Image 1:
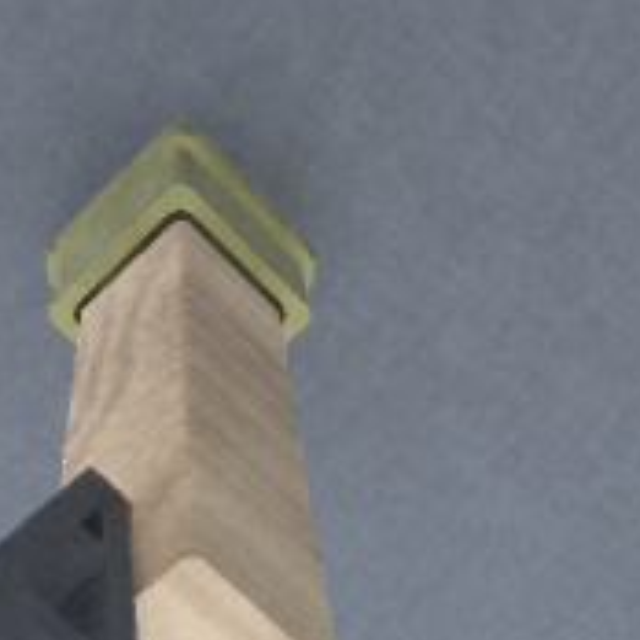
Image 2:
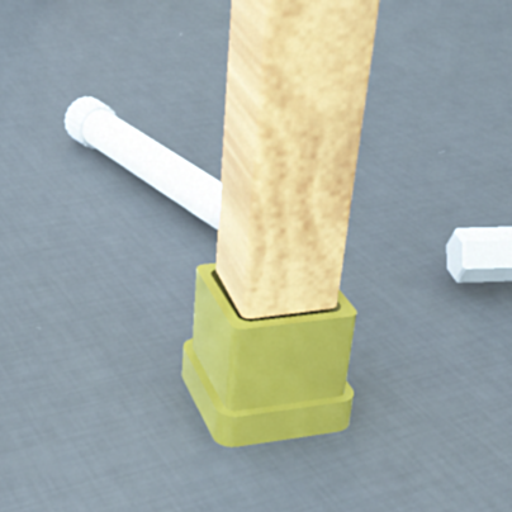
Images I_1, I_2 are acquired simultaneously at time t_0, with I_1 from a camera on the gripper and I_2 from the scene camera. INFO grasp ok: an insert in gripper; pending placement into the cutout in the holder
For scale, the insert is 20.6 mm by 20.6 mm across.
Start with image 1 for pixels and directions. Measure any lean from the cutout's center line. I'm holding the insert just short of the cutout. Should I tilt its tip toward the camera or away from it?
Away from the camera.
